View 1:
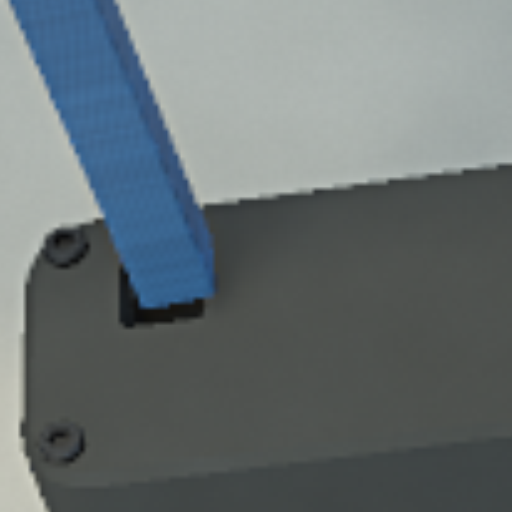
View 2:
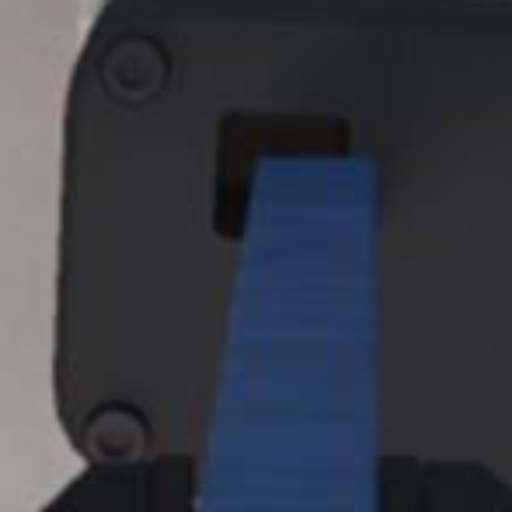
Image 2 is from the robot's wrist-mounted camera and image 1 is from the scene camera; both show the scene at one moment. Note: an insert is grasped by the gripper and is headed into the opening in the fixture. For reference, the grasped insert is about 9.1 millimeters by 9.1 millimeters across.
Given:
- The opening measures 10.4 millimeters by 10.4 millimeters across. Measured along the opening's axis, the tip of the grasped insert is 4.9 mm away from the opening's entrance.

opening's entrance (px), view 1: [162, 289]
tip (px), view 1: [176, 271]
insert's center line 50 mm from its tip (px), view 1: [65, 5]
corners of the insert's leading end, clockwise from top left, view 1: [137, 249], [211, 233], [217, 294], [142, 310]
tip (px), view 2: [316, 214]
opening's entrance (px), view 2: [281, 177]
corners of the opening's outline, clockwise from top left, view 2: [218, 108], [351, 116], [342, 245], [211, 238]
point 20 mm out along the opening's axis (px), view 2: [283, 241]
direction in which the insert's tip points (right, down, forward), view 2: [0.03, -0.25, 0.97]
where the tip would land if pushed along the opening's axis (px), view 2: [314, 199]
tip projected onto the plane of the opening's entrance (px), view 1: [185, 296]
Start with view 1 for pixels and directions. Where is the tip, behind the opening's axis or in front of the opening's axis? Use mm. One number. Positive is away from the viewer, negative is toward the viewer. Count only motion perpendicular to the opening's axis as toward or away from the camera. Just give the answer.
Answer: -2.3
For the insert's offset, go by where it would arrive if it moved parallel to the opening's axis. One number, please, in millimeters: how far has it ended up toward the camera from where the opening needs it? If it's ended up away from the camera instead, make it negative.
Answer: +2.3 mm
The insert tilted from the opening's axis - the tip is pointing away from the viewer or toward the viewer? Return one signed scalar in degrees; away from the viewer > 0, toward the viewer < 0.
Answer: +2
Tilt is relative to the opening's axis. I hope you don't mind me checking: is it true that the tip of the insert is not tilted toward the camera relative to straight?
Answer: Yes
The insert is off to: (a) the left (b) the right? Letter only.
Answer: b
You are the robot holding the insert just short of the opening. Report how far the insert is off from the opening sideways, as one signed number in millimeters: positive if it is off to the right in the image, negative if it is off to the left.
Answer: +2.3 mm
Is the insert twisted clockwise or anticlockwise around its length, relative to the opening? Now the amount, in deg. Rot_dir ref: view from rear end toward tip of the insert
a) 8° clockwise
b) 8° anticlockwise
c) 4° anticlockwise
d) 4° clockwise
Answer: c
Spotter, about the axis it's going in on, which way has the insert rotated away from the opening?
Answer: Counterclockwise
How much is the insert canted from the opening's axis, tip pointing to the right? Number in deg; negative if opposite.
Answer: +3
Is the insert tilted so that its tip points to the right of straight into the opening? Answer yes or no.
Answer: yes
